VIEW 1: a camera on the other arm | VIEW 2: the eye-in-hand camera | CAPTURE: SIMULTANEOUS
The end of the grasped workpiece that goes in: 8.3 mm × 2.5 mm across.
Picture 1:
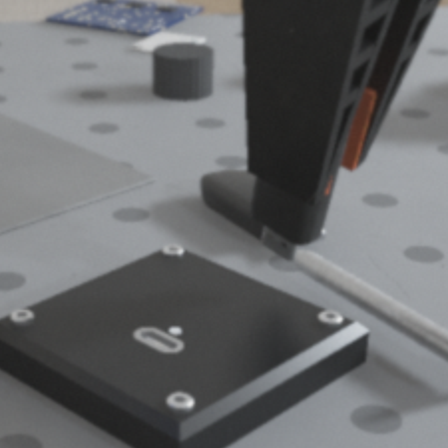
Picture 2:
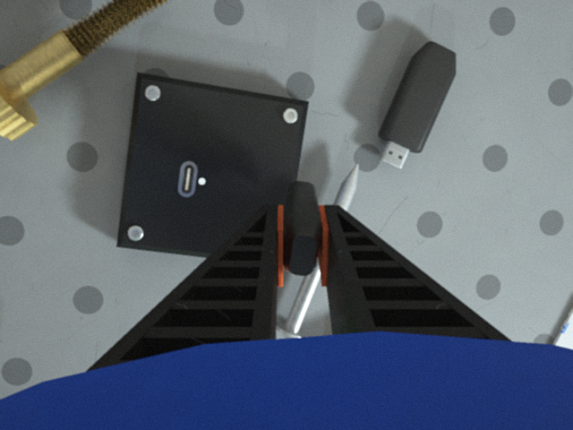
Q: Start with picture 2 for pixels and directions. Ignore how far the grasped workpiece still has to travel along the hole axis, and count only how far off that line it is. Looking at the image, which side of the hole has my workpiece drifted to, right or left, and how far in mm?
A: Right, 33.2 mm

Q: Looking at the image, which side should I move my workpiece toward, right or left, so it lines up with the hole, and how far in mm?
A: Left, 33.2 mm

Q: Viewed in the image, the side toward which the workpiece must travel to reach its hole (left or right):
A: Left

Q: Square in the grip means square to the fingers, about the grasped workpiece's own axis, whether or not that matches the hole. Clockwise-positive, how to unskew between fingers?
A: -7°

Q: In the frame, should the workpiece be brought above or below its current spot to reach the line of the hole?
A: Above

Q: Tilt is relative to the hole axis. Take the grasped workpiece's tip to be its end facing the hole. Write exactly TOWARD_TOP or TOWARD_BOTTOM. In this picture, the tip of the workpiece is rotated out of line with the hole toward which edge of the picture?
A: TOWARD_TOP

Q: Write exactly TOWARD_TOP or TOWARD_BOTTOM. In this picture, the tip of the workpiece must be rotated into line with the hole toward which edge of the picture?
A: TOWARD_BOTTOM

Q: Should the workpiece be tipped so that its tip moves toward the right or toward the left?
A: Its tip should move toward the left.
